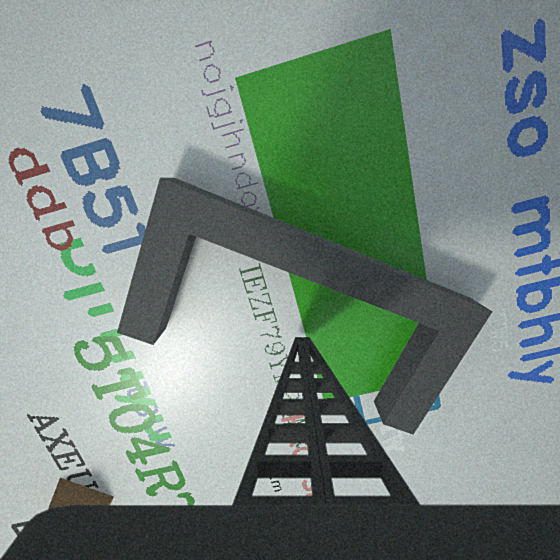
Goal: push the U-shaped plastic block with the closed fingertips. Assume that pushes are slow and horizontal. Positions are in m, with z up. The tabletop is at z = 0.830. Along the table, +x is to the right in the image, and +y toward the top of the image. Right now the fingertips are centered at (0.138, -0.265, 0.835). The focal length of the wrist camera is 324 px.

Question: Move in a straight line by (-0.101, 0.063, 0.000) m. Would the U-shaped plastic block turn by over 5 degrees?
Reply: Yes.

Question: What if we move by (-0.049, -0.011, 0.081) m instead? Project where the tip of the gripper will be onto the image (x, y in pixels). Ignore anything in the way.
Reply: (119, 542)

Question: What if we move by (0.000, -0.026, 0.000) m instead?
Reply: (301, 389)

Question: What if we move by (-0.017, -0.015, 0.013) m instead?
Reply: (265, 384)

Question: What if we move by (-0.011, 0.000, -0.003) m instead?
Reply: (278, 337)
